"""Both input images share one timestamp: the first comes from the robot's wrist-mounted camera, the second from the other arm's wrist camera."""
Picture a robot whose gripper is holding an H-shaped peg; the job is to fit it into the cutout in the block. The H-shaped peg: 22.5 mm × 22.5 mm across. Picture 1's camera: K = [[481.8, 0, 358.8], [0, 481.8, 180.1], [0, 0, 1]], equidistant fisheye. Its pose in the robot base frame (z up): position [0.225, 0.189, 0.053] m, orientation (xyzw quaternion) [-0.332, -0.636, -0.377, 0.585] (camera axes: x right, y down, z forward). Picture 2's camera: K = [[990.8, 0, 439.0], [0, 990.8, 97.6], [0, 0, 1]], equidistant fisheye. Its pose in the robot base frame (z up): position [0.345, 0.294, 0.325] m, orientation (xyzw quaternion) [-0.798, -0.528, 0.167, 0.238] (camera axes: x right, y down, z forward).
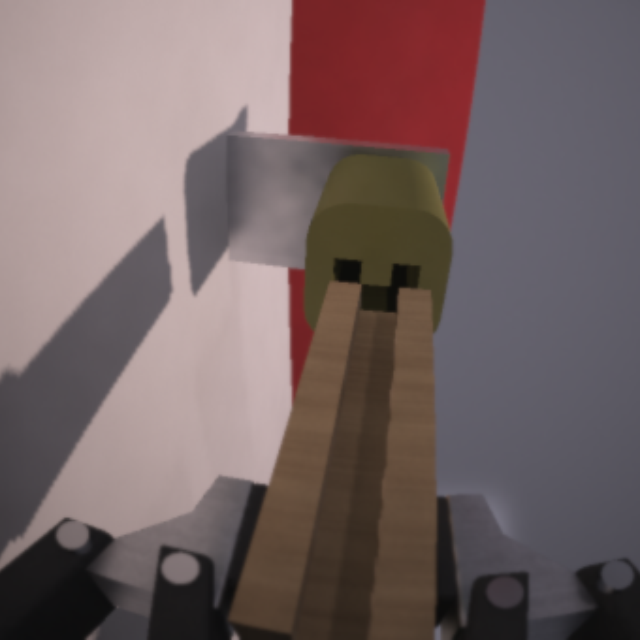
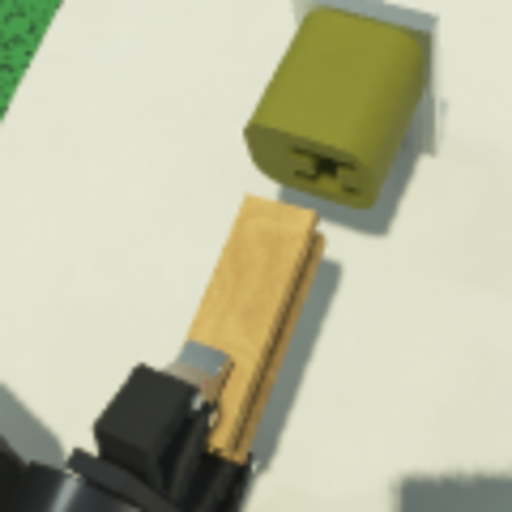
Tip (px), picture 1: (376, 325)
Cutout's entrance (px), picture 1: (373, 299)
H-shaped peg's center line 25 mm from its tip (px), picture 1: (367, 403)
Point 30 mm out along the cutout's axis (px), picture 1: (369, 370)
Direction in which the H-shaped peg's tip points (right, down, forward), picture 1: [0.10, -0.35, 0.93]
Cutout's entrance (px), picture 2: (325, 173)
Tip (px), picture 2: (287, 218)
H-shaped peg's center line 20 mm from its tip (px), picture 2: (264, 276)
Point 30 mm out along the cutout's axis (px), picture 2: (287, 255)
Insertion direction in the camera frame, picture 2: [0.33, -0.79, 0.52]
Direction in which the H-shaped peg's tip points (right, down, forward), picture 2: [0.29, -0.82, 0.49]
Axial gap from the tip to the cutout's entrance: 19 mm
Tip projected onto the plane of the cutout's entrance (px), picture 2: (311, 167)
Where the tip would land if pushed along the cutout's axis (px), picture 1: (378, 285)
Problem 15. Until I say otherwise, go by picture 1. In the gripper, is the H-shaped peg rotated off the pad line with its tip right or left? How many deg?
3° right
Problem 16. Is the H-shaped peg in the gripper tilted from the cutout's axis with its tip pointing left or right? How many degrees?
3° right
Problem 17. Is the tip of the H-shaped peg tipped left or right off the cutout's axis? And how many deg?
3° right
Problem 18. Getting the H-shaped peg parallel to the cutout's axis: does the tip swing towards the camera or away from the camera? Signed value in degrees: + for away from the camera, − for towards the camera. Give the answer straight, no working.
2
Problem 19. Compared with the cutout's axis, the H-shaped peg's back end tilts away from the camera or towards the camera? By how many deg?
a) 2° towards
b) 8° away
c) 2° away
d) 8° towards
c
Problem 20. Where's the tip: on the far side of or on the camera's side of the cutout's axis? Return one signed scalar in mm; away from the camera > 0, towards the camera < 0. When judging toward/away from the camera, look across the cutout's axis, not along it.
-4
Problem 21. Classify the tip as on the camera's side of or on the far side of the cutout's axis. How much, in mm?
4 mm to the camera's side
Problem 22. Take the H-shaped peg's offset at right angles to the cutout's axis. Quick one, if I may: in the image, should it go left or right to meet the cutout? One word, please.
left
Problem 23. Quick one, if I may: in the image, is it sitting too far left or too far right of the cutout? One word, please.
right
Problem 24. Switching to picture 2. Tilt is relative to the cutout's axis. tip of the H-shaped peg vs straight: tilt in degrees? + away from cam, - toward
-2°
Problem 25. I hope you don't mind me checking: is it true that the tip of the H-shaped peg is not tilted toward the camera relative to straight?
No
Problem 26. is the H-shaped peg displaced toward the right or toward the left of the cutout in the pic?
toward the left
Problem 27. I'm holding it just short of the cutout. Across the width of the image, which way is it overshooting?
To the left.
